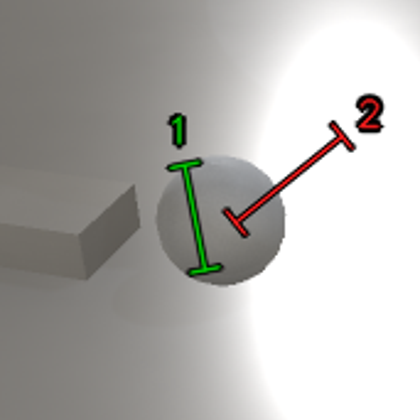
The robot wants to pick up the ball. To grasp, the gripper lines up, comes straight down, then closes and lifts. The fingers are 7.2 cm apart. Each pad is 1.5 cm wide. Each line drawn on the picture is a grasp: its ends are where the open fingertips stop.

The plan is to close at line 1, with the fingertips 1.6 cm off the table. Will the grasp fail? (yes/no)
no
